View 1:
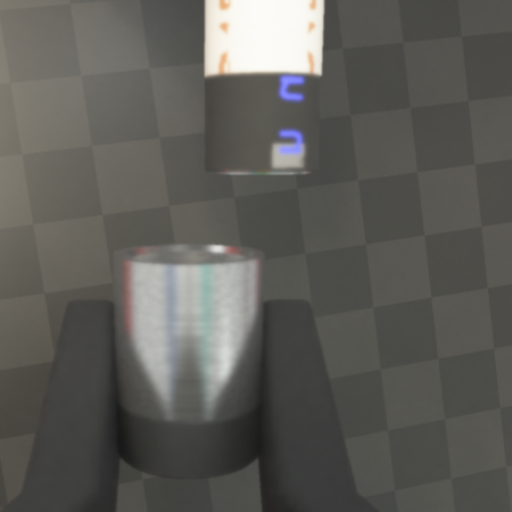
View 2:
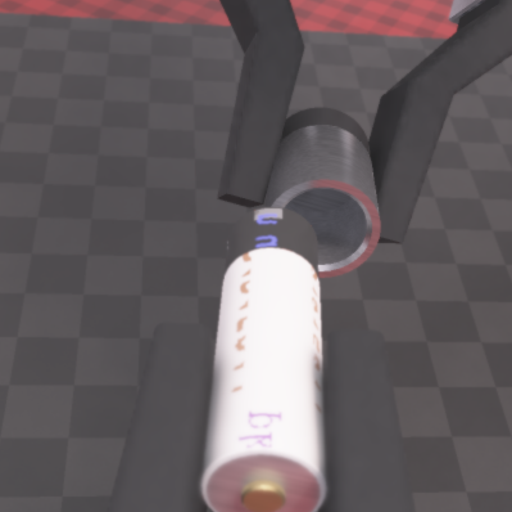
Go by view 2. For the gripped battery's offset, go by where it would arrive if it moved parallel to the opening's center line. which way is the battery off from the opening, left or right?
left

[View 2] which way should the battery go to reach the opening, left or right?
right

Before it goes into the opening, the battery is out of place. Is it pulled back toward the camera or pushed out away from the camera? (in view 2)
Pulled back

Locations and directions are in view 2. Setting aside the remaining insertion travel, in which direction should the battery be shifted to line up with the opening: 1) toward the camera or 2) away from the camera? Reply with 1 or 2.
2

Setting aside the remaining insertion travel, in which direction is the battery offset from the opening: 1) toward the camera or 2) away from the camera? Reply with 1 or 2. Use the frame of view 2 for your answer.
1
